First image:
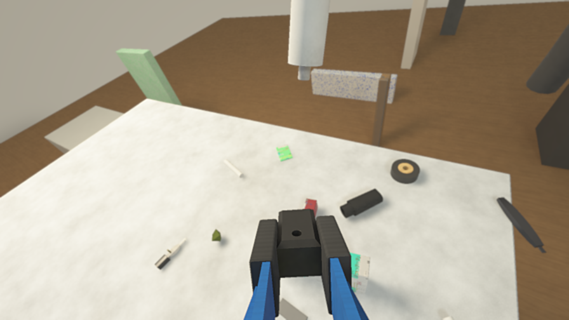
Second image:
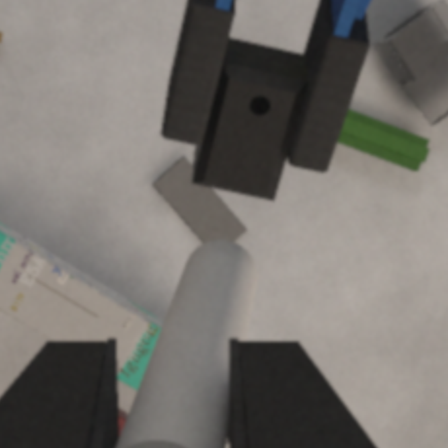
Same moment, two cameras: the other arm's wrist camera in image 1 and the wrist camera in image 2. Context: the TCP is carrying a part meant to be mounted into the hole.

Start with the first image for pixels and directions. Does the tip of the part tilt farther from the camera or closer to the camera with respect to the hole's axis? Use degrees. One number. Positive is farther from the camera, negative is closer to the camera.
11

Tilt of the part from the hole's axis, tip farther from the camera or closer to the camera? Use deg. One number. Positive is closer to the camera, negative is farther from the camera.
-11

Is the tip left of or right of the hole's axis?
right

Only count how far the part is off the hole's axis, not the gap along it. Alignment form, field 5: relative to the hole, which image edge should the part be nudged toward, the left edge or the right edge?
Left edge

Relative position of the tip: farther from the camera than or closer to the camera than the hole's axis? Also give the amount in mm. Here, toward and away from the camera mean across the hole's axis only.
farther, 2.7 mm

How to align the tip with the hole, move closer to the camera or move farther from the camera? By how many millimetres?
closer, 2.7 mm
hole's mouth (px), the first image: x=296, y=233
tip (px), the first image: x=303, y=79
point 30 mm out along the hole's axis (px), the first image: x=291, y=161
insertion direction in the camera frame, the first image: [0.07, 0.94, 0.33]
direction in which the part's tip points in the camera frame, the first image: [-0.05, 0.86, 0.51]
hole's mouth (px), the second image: x=259, y=106
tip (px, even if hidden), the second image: x=223, y=265
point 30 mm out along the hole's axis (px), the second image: x=262, y=178
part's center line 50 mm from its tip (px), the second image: x=184, y=402
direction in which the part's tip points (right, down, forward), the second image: [0.11, -0.34, 0.94]
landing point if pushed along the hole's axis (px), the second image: x=227, y=111
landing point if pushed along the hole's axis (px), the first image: x=310, y=228

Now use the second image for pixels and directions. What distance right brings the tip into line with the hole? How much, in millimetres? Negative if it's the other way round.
6.0

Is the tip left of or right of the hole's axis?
left

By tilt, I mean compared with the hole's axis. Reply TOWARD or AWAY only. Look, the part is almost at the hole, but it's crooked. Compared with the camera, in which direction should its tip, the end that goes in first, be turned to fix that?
TOWARD

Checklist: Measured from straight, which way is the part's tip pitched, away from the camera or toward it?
The tip is pitched 13° away from the camera.
